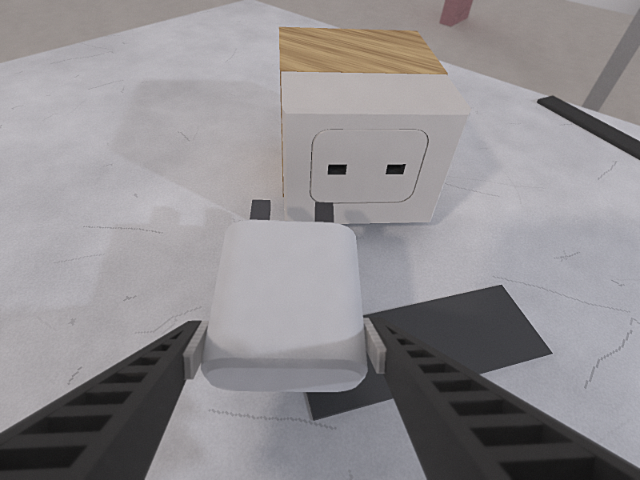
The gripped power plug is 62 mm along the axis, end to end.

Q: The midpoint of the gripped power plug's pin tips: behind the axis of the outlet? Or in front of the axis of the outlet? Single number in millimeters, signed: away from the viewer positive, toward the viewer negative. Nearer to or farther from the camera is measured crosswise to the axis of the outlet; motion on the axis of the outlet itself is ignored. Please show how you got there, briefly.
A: Tip at (293, 203), outlet at (366, 169)
Gap along the axis ≈ 11.6 mm
Pushed straight in, it lands at (292, 183)
Its miss has a component of 1.6 px away from the viewer
Scale that way ≈ 2.14 px/mm
Offset = 1.6 / 2.14 = 0.7 mm
Answer: 0.7

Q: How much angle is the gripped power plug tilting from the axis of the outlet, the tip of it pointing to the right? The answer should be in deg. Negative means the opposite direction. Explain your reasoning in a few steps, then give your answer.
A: Tip at (293, 203)
50 mm back along its center line: (286, 336)
If it were straight, that would be at (299, 328)
The difference has a component of 14.9 px to the left
At about 3.68 px/mm, that's 14.9 / 3.68 = 4.0 mm
Its rear end leans asin(4.0 / 50) = 5° that way, so its tip points to the right
Answer: 5

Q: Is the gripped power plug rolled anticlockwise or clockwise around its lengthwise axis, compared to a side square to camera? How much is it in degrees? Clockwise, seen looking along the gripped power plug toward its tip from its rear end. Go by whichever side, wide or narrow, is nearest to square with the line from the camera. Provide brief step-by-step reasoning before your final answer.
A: Across its tip, its midline runs from (252, 202) to (332, 205)
Square to the camera, that would run from (252, 201) to (332, 205)
So it's rolled about 1° anticlockwise
Answer: 1 deg anticlockwise

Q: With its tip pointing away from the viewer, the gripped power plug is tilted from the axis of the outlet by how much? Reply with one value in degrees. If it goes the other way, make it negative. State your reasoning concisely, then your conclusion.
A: Tip at (293, 203)
50 mm back along its center line: (286, 336)
If it were straight, that would be at (299, 328)
The difference has a component of 7.3 px away from the viewer
At about 1.94 px/mm, that's 7.3 / 1.94 = 3.8 mm
Its rear end leans asin(3.8 / 50) = 4° that way, so its tip points toward the viewer
Answer: -4
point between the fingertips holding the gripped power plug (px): (286, 329)
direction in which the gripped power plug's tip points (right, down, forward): [-0.01, -0.79, 0.62]
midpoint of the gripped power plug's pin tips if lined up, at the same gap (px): (372, 189)
